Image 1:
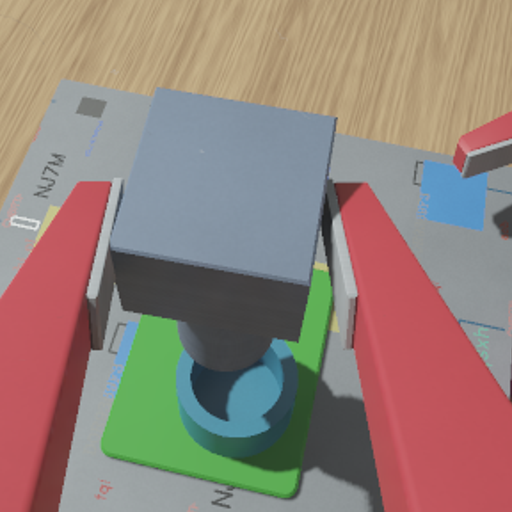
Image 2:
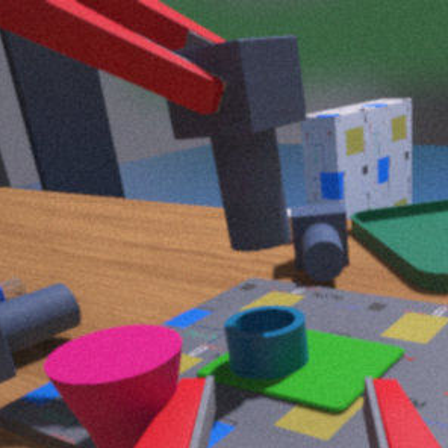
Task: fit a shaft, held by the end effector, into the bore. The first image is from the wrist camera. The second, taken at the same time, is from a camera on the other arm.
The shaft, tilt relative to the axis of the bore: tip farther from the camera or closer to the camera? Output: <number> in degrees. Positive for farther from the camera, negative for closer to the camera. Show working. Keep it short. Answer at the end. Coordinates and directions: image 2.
If it were straight, the shaft would be seen about 75° from end-on
It's seen about 76° from end-on
Its tail end leans 76 - 75 = 1° farther from the camera, so its tip points closer to the camera
Final answer: -1
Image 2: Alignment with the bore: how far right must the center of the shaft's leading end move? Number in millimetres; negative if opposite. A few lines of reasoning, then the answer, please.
Tip at (261, 242), bore at (264, 320)
Gap along the axis ≈ 30.5 mm
Pushed straight in, it lands at (270, 317)
Its miss has a component of 5.8 px right
Scale that way ≈ 2.54 px/mm
Offset = 5.8 / 2.54 = 2.3 mm
Final answer: -2.3
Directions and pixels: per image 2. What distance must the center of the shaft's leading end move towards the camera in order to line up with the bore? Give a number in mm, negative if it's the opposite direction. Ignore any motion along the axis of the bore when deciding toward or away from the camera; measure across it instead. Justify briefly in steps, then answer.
Image 2: tip at (261, 242), bore at (264, 320)
Image 1: tip at (226, 323), bore at (237, 376)
Let g be the gap along the axis, d the offset away from image 2's camera, and s the offset to the right in image 2
s ≈ 2.3 mm
In image 2 it looks 29.1 mm out along the axis: 0.93 g + 0.38 d = 29.1
In image 1 it looks -3.0 mm across the axis (right is positive): -0.88 d - 0.47 s = -3.0
Solving: g = 30.4 mm, d = 2.2 mm
Final answer: 2.2
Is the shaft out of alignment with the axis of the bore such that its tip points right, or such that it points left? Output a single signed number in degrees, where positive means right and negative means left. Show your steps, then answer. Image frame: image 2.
Tip at (261, 242)
50 mm back along its center line: (237, 98)
If it were straight, that would be at (243, 98)
The difference has a component of 6.8 px left
At about 2.96 px/mm, that's 6.8 / 2.96 = 2.3 mm
Its tail end leans asin(2.3 / 50) = 3° that way, so its tip points right
Final answer: 3
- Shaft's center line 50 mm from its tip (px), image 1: (227, 224)
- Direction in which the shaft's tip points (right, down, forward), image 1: [-0.04, 0.53, 0.85]
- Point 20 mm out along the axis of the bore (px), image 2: (258, 271)
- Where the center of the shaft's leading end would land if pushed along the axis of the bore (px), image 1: (225, 372)
